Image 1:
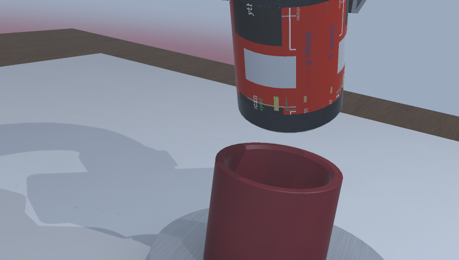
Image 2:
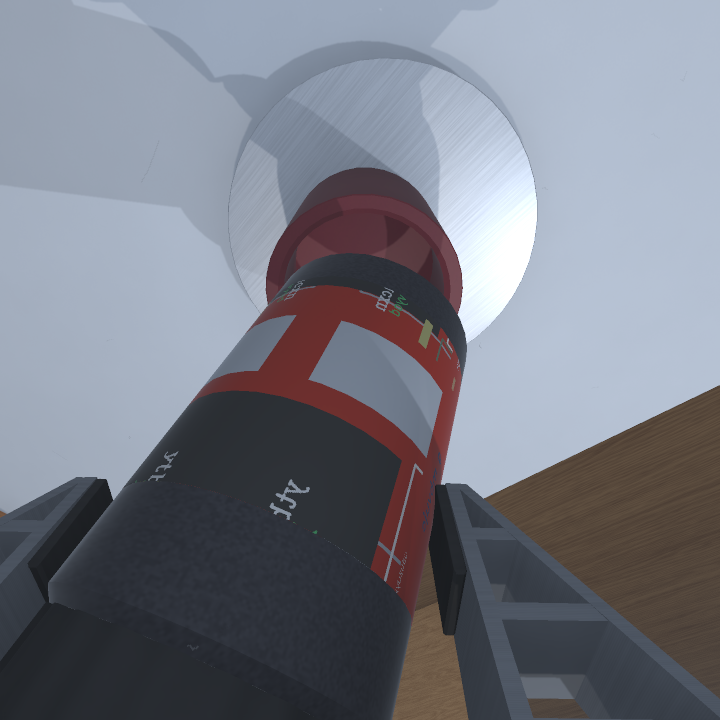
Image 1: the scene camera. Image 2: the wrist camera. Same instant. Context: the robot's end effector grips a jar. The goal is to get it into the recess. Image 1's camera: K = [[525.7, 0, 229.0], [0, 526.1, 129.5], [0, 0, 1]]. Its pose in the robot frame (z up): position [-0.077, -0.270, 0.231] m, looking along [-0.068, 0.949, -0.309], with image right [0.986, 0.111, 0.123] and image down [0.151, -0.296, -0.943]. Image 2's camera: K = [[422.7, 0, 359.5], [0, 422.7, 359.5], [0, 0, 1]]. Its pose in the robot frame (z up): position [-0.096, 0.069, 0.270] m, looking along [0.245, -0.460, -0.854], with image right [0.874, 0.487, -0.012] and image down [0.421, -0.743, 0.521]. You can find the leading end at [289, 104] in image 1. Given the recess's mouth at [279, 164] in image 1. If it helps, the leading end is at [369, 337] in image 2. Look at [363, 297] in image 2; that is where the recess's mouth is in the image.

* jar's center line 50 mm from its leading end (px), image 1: [288, 21]
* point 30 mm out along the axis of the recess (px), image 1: [287, 115]
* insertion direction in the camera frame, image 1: [-0.12, 0.94, 0.31]
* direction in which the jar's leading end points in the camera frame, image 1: [0.08, 0.80, 0.59]
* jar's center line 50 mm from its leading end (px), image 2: [302, 480]
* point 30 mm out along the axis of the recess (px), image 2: [363, 335]
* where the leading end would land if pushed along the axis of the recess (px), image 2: [368, 291]
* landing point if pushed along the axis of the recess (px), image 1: [279, 163]
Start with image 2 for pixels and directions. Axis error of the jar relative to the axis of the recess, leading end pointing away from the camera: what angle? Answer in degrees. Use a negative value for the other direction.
-13
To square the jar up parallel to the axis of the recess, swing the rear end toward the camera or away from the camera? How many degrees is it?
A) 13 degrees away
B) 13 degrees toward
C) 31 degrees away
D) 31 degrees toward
B
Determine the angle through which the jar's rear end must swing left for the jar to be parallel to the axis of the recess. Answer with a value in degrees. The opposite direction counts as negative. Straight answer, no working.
-17
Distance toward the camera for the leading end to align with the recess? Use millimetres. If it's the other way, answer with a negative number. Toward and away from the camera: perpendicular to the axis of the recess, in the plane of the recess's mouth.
-2.3
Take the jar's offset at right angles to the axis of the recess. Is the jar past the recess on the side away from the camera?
No
